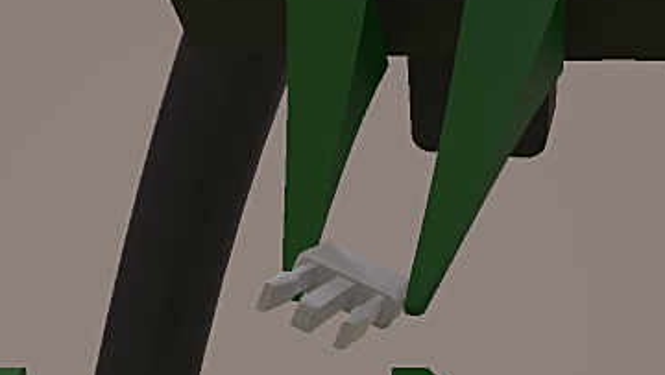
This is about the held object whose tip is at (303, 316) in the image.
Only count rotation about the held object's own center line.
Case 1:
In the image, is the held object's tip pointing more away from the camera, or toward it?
Toward

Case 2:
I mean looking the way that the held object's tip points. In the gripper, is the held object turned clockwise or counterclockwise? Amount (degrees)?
Counterclockwise, 20°
